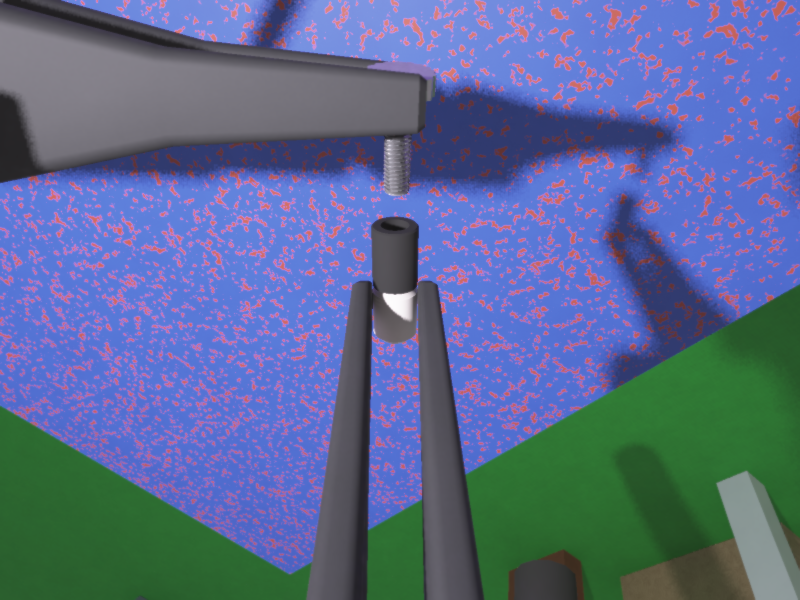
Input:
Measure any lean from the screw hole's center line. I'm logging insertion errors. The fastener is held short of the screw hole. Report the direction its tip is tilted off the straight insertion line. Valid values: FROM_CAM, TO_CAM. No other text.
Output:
FROM_CAM
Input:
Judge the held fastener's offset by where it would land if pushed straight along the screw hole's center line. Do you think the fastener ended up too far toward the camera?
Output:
Yes
